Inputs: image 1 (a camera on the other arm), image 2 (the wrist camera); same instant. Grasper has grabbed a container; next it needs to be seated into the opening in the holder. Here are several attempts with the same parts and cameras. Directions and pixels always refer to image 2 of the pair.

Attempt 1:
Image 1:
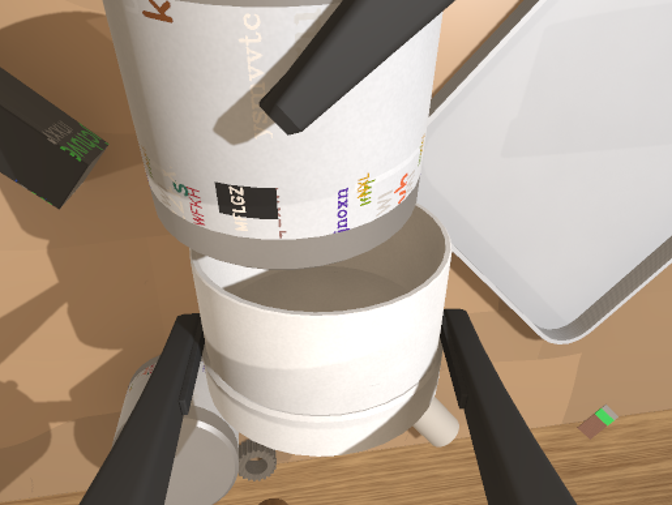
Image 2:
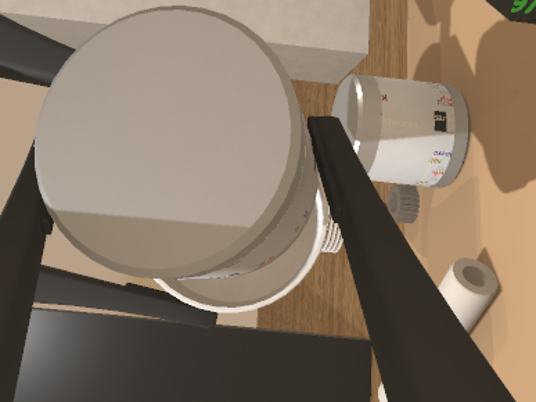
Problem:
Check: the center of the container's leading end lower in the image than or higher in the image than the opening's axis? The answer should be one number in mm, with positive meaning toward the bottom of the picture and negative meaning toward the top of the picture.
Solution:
-8

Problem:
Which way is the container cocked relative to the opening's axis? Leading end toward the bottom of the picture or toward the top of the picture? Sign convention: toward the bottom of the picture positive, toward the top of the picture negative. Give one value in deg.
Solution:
1.2

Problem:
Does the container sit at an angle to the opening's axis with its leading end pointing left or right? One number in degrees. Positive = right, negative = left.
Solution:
7.8

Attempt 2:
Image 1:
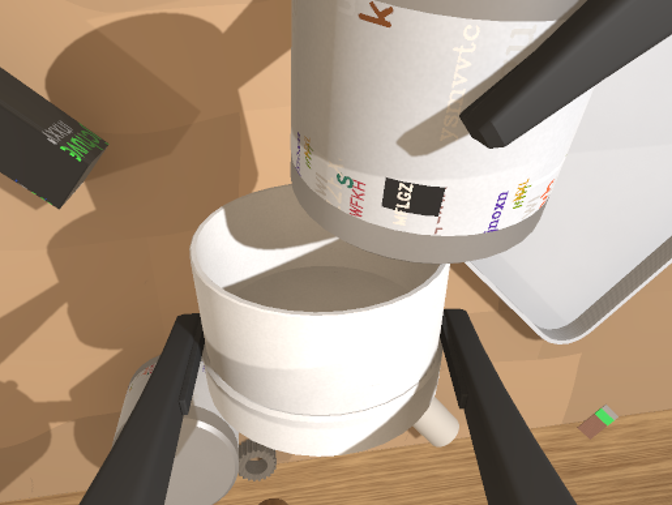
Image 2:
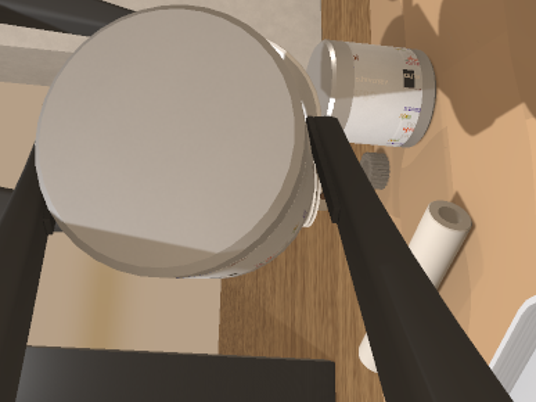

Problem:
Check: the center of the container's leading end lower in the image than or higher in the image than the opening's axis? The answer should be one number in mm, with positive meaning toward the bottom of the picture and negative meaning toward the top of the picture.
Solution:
24

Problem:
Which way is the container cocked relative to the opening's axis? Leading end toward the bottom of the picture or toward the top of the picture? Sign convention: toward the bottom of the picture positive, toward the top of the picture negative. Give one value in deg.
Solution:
-1.6

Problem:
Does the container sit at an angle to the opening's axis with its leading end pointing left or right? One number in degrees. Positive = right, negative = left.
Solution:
10.1

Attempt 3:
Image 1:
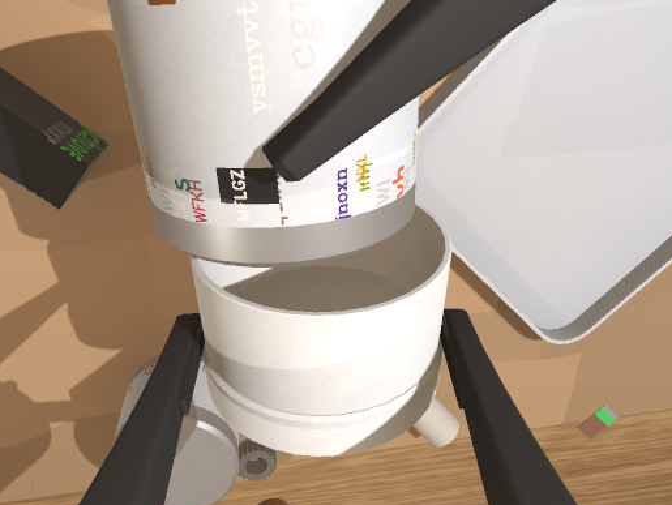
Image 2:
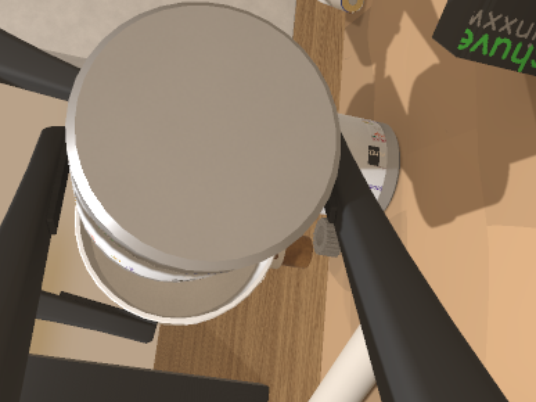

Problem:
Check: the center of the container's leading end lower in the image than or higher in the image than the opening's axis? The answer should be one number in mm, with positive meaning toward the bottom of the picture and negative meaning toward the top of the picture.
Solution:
-9

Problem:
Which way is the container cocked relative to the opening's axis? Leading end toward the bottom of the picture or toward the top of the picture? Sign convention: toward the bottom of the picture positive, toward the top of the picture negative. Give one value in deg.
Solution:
0.1

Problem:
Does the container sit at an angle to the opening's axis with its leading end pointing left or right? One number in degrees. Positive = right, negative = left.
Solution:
-6.7
